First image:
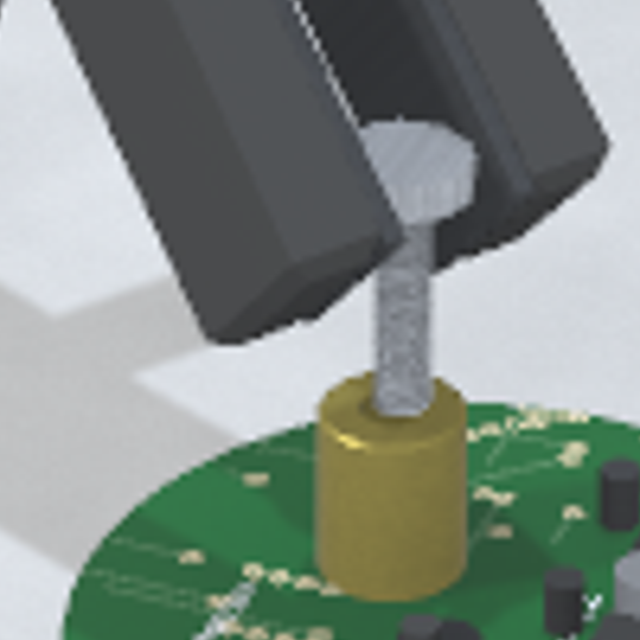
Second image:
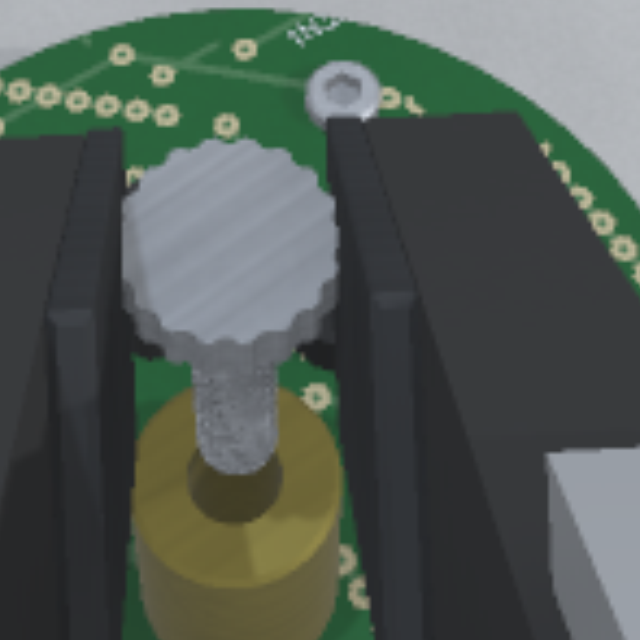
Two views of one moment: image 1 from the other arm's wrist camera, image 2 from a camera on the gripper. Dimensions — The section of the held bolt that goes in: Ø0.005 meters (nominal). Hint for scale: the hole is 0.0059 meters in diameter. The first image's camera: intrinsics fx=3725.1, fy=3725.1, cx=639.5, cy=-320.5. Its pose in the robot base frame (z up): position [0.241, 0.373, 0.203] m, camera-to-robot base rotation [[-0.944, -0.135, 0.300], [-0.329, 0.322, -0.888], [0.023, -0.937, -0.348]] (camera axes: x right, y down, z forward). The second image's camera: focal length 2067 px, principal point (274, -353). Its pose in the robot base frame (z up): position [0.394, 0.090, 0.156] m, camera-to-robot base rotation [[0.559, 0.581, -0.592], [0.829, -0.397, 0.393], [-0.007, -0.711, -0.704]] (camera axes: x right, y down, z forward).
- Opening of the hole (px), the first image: (392, 406)
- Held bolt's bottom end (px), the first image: (402, 402)
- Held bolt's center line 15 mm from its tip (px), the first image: (402, 246)
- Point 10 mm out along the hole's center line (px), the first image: (392, 304)
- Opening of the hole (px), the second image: (234, 476)
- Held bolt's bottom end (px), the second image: (237, 436)
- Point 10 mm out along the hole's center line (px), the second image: (231, 400)
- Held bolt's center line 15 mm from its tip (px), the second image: (231, 317)
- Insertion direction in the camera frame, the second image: [0.01, 0.71, 0.70]
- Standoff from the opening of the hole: 1.4 mm
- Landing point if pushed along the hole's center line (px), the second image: (237, 447)
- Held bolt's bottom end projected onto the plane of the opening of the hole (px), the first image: (402, 416)

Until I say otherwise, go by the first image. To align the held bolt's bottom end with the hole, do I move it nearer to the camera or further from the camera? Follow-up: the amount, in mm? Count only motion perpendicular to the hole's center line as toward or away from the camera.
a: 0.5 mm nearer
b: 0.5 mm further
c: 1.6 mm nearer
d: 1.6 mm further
d

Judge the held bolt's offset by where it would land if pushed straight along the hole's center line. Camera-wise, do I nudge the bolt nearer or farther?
farther

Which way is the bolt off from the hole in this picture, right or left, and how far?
Right, 0.9 mm

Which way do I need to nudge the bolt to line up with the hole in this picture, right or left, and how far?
Left, 0.9 mm

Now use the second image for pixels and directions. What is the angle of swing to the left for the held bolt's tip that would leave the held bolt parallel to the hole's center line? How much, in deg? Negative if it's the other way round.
0
